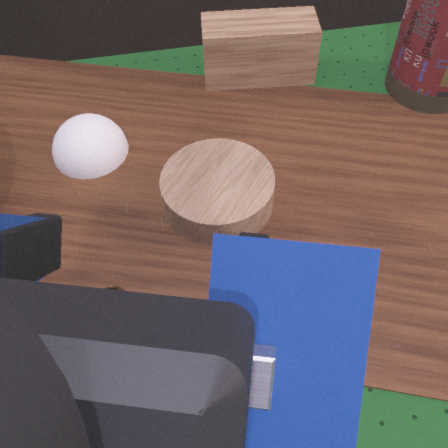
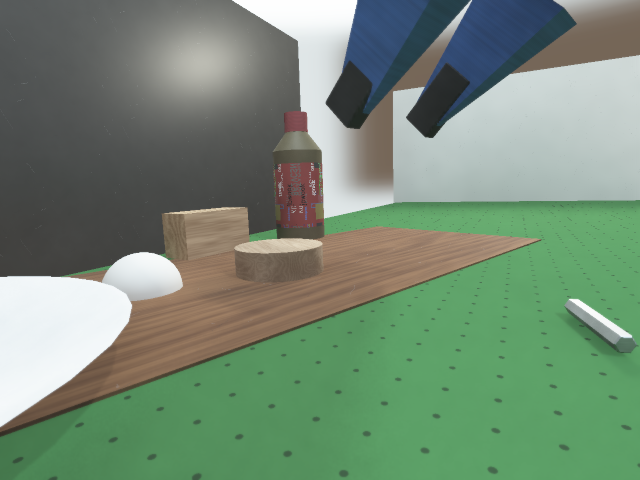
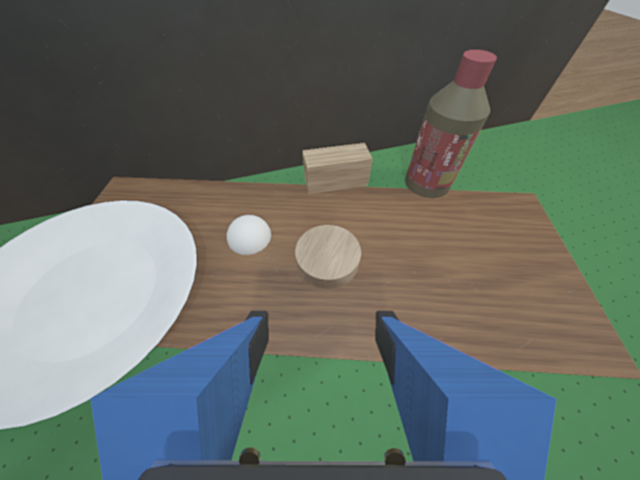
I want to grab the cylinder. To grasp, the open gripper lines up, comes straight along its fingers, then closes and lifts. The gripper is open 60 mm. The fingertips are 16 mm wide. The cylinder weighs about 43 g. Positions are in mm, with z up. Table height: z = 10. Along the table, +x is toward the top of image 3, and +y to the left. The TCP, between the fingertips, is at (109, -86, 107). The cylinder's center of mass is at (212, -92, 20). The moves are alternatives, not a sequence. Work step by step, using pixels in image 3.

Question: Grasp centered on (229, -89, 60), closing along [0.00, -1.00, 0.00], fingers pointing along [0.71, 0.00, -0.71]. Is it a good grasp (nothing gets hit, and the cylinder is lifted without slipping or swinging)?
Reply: Open fingertips: (293, 218) and (355, 218)
Their height above the table: 50 mm
Way in: clear.
Between the pads: nothing. They close 34 mm to the side of it.
Answer: No

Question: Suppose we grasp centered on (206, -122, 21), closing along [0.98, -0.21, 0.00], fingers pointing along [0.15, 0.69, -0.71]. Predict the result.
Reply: Open fingertips: (352, 285) and (359, 237)
Their height above the table: 11 mm
Way in: clear.
The fingers overlap it by 9 mm from their tips.
They meet a corner or a slope.
That's too steep for friction to hold.
Answer: It slips out as the fingers close.
